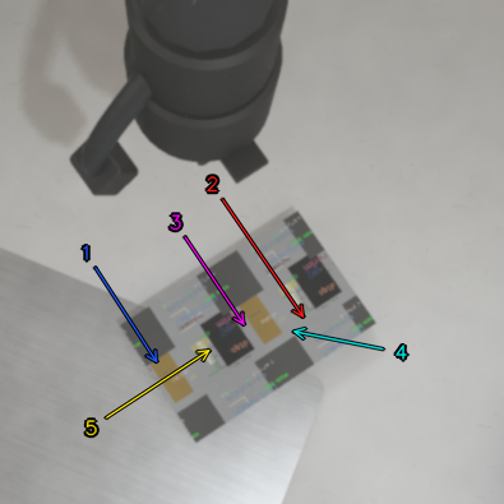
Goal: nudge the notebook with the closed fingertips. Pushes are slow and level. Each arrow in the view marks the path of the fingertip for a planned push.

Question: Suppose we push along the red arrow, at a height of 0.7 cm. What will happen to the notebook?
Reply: It slides, and turns clockwise by about 35° (seen from above).

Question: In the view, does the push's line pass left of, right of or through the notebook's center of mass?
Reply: Right of it

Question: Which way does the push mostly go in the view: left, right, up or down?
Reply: down
